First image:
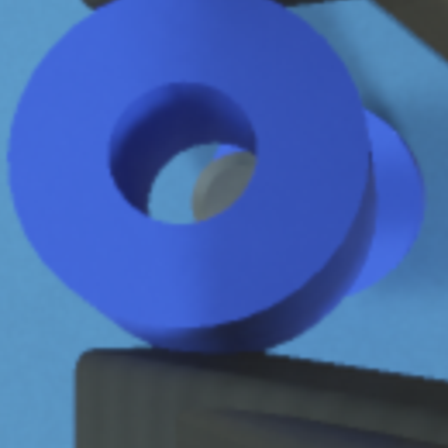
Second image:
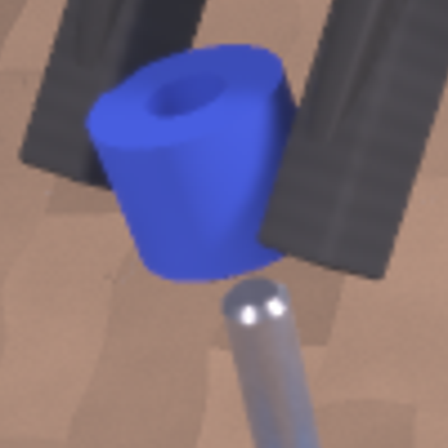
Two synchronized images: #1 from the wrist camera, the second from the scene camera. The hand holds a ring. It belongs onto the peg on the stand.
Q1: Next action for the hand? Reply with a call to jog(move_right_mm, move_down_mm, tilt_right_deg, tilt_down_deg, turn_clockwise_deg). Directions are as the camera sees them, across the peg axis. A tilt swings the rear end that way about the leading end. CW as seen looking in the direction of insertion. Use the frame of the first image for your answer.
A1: jog(0.6, -0.1, -1, 11, 0)
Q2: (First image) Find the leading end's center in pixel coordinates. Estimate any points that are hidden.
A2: (213, 205)
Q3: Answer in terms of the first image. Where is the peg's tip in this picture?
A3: (242, 202)
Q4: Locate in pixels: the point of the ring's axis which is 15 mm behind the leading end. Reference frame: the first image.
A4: (181, 152)
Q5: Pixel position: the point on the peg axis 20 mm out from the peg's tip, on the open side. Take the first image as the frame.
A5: (196, 204)
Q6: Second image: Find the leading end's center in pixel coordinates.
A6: (235, 229)
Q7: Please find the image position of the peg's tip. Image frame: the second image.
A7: (253, 292)
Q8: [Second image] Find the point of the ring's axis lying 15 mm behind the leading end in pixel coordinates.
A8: (185, 95)
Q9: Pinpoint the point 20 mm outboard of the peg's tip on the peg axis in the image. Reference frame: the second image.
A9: (217, 129)
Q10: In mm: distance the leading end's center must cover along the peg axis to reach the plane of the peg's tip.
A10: 8.5 mm
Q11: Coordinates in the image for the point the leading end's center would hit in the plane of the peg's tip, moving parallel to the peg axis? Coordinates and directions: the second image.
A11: (250, 296)
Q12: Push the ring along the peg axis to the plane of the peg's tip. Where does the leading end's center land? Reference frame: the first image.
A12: (232, 204)
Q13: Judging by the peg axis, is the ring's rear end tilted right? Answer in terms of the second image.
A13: no
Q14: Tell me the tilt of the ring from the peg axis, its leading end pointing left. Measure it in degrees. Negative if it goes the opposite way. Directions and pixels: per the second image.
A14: -7
